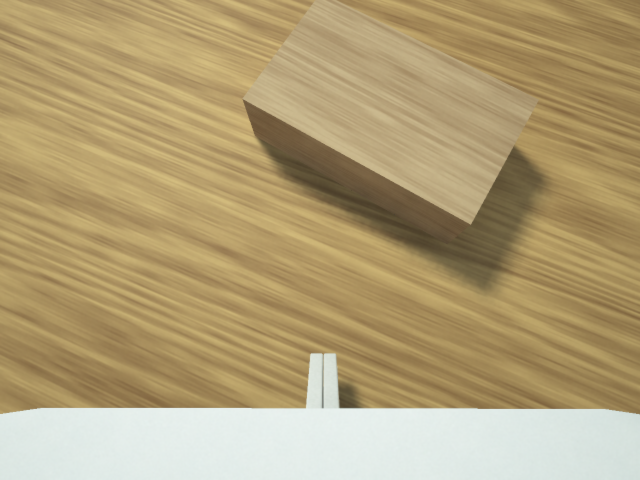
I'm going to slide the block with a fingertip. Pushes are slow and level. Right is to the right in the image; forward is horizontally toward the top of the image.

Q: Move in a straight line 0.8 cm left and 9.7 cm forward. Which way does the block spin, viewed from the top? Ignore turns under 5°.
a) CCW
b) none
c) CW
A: c

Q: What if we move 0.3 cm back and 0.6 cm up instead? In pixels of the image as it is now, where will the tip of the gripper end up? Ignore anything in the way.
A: [323, 391]

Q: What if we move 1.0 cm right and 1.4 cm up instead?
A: [357, 385]

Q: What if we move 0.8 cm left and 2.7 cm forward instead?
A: [301, 299]

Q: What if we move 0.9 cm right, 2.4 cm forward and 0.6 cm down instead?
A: [350, 307]
